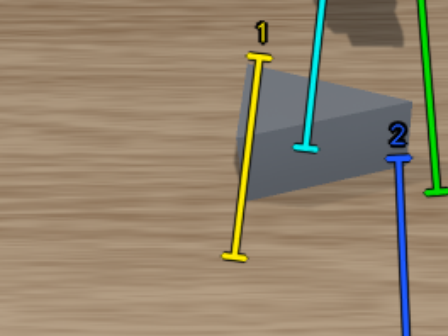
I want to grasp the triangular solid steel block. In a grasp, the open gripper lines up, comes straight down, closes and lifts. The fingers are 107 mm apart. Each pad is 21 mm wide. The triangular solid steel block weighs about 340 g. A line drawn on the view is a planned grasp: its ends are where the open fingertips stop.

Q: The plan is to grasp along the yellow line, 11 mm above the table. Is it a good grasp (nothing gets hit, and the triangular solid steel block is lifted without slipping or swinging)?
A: Yes
